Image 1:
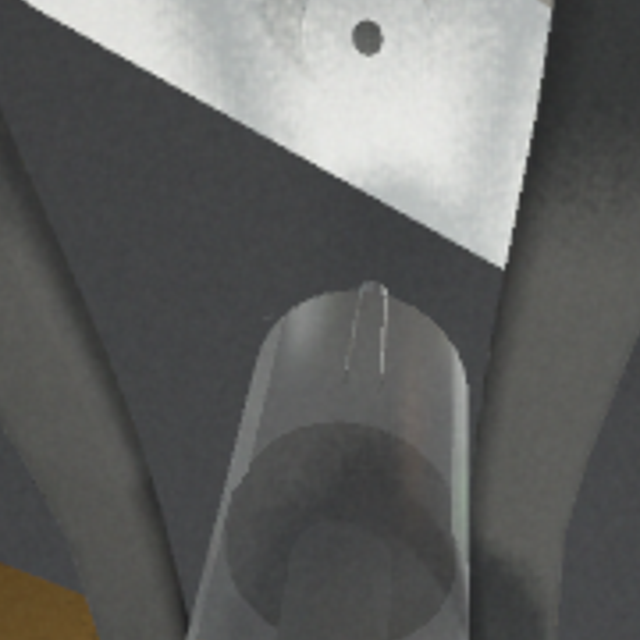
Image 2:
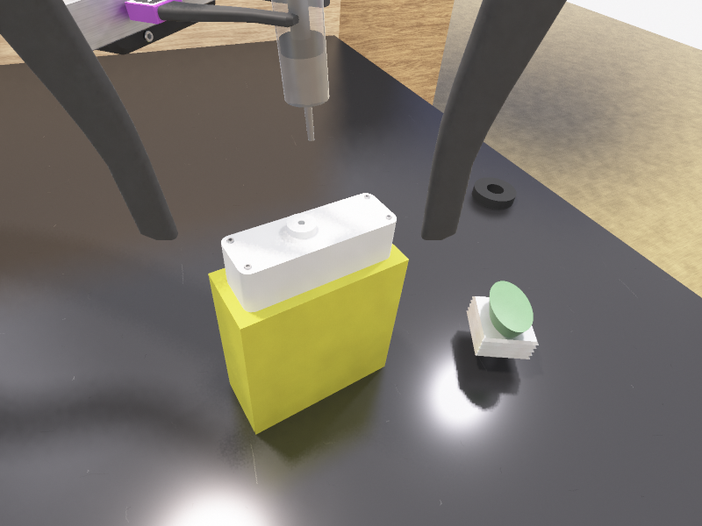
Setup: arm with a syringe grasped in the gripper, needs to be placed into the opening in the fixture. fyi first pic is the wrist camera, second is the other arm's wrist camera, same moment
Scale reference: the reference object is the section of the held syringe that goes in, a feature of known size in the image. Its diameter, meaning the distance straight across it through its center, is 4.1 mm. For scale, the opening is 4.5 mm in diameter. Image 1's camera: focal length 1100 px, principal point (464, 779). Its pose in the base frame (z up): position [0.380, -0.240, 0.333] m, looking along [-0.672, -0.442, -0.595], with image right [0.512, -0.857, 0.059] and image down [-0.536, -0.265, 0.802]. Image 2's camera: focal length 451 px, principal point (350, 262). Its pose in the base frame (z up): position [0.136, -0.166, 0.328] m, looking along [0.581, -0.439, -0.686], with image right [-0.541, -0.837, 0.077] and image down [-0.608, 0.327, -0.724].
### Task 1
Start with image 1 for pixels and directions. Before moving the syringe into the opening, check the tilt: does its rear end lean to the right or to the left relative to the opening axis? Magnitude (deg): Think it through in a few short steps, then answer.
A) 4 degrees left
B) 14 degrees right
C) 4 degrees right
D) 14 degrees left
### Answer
Leading end at (373, 295)
50 mm back along its center line: (341, 566)
If it were straight, that would be at (379, 605)
The difference has a component of 37.1 px to the left
At about 11.74 px/mm, that's 37.1 / 11.74 = 3.2 mm
Its rear end leans asin(3.2 / 50) = 4° that way, so its leading end points to the right
Answer: A
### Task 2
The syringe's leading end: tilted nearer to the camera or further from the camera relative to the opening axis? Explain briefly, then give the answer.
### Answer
Leading end at (373, 295)
50 mm back along its center line: (341, 566)
If it were straight, that would be at (379, 605)
The difference has a component of 36.9 px nearer to the camera
At about 8.63 px/mm, that's 36.9 / 8.63 = 4.3 mm
Its rear end leans asin(4.3 / 50) = 5° that way, so its leading end points further from the camera
Answer: further
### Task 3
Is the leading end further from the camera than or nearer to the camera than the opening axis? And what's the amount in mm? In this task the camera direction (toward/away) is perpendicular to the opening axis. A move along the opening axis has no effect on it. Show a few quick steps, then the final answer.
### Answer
Image 1: leading end at (373, 295), opening at (367, 38)
Image 2: leading end at (311, 139), opening at (301, 222)
Let g be the gap along the axis, d the offset away from image 1's camera, and s the offset to the right in image 1
s ≈ 0.2 mm
In image 1 it looks 24.3 mm out along the axis: 0.33 g + 0.94 d = 24.3
In image 2 it looks 42.5 mm out along the axis: 0.78 g - 0.34 d + 0.52 s = 42.5
Solving: g = 56.9 mm, d = 5.9 mm
Answer: further, 5.9 mm
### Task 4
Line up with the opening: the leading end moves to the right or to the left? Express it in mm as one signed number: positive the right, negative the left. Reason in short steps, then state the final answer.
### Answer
Leading end at (373, 295), opening at (367, 38)
Gap along the axis ≈ 56.8 mm
Pushed straight in, it lands at (369, 83)
Its miss has a component of 1.2 px to the right
Scale that way ≈ 7.03 px/mm
Offset = 1.2 / 7.03 = 0.2 mm
Answer: -0.2
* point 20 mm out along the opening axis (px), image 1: (368, 100)
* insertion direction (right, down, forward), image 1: [-0.06, -0.80, 0.59]
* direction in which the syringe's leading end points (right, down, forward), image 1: [0.00, -0.75, 0.66]
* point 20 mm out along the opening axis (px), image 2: (301, 195)
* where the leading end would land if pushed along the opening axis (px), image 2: (309, 225)
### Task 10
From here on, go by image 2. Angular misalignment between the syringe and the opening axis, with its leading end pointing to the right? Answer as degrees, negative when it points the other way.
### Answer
6
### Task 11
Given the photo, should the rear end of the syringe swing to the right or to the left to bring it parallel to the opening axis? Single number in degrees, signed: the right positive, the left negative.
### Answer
6
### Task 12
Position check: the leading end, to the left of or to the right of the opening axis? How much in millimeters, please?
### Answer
right, 4.9 mm
